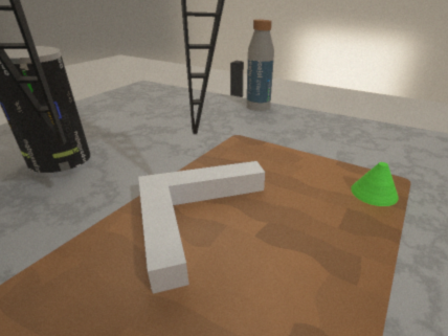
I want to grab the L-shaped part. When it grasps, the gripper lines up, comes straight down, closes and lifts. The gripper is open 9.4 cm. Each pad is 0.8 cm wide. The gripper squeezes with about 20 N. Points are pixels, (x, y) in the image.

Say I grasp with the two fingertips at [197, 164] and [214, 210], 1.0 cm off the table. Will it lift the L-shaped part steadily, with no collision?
Yes.
